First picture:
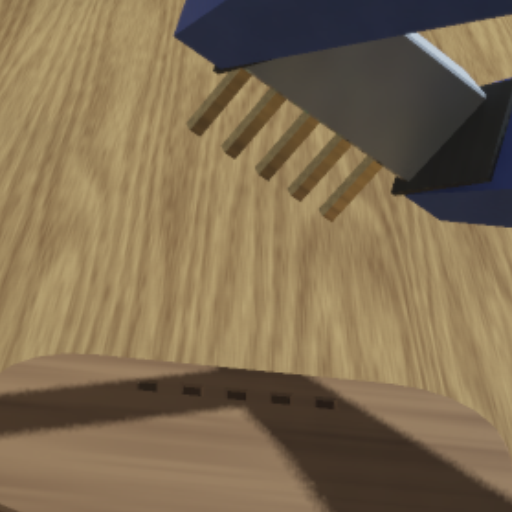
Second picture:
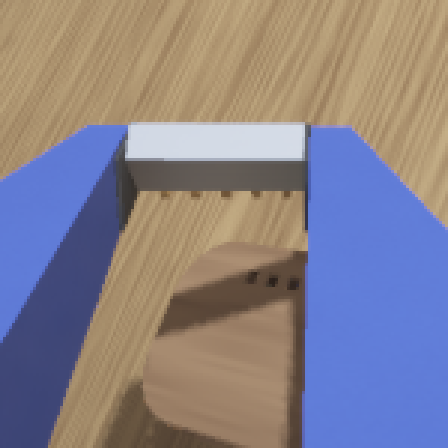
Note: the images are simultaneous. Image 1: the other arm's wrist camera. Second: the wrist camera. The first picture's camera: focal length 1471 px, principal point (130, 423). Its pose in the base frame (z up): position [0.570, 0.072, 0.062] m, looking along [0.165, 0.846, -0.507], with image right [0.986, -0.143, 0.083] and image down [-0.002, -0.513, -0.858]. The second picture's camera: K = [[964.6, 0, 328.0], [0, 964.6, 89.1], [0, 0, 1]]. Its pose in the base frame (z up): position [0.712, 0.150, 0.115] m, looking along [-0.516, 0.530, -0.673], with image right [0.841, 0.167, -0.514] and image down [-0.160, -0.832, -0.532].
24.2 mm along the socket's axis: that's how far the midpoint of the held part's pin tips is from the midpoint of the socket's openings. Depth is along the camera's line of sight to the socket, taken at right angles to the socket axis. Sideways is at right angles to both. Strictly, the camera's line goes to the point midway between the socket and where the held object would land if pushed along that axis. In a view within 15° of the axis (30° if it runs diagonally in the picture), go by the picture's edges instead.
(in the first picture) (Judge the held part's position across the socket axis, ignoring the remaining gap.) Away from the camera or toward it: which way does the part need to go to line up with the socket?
toward

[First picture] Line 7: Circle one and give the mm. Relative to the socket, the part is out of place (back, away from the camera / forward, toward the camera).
Back, away from the camera, 5.8 mm

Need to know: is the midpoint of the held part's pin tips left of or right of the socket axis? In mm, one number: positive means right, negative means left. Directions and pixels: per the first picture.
-0.6

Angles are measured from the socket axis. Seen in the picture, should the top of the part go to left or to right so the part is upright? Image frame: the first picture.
left

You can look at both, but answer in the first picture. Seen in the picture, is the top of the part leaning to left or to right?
right

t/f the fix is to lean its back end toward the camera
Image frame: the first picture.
true

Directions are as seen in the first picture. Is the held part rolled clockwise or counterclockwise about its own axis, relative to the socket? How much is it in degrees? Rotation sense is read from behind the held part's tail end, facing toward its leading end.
counterclockwise, 20°

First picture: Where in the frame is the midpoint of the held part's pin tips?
(261, 174)

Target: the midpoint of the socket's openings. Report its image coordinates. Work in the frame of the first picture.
(236, 393)

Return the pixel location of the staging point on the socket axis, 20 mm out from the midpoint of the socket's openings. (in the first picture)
(259, 231)

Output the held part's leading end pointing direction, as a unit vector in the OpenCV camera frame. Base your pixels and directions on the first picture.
[-0.62, 0.68, 0.40]

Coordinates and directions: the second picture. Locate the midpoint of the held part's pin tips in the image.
(226, 194)

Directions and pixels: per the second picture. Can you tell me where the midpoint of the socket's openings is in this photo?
(292, 283)

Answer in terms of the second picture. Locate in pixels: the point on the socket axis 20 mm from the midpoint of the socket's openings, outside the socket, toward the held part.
(229, 236)

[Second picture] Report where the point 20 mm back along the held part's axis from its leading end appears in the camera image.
(216, 144)

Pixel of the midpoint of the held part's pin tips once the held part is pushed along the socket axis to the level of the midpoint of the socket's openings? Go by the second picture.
(303, 254)

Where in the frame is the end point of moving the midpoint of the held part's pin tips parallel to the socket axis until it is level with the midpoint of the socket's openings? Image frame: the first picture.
(235, 369)
